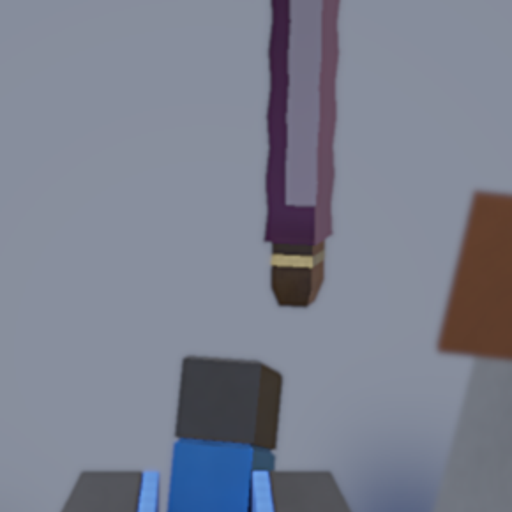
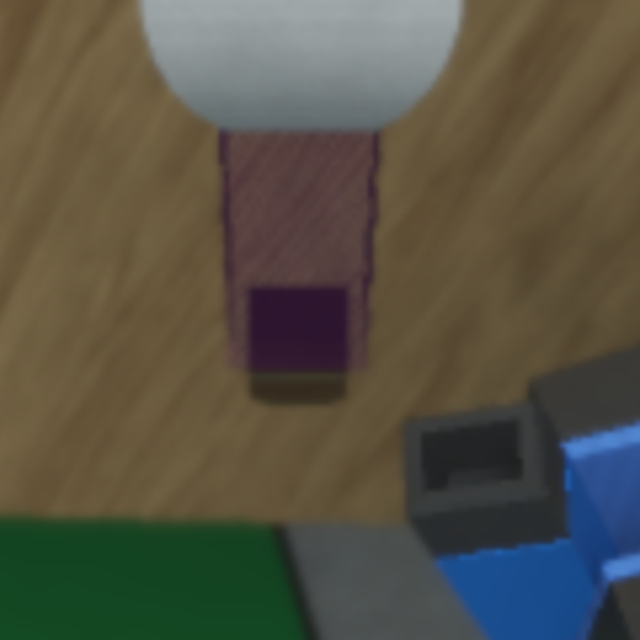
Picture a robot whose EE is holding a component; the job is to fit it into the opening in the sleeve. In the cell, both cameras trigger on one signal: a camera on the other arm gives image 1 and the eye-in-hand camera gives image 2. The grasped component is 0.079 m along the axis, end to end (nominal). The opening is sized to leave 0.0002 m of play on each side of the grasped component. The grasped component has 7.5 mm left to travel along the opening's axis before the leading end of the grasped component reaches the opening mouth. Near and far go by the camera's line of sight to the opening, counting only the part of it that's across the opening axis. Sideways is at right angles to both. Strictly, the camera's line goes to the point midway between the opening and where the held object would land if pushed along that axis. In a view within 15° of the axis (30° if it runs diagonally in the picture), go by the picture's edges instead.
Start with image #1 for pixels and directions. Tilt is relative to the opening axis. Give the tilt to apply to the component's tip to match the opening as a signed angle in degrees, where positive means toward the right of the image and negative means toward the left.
-4°
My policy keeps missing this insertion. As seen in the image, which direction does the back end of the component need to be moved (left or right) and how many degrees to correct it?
Right, 4 degrees
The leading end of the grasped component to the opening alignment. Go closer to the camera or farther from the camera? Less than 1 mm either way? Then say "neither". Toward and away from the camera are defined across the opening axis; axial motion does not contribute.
closer
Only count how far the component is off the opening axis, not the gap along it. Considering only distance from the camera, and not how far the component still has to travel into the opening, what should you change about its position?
Move it closer to the camera
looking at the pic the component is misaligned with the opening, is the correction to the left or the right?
to the left
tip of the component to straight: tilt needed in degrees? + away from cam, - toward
-18°
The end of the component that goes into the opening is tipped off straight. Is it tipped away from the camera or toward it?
away
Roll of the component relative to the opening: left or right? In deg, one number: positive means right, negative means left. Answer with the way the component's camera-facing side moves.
0
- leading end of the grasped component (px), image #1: [297, 304]
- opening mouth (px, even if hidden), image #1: [234, 363]
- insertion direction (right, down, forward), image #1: [-0.10, 0.99, -0.10]
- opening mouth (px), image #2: [471, 455]
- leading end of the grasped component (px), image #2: [297, 385]
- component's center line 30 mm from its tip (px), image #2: [299, 133]
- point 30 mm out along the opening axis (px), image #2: [340, 233]
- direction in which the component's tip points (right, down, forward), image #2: [0.00, 0.51, 0.86]
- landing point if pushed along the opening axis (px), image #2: [331, 434]
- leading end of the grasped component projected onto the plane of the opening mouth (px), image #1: [290, 377]
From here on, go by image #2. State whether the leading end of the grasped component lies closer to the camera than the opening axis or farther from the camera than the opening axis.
farther
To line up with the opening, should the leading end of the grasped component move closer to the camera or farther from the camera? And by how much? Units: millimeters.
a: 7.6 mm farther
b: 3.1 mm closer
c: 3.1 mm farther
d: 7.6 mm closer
d
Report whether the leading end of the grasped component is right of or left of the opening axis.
left
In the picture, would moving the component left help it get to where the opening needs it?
No
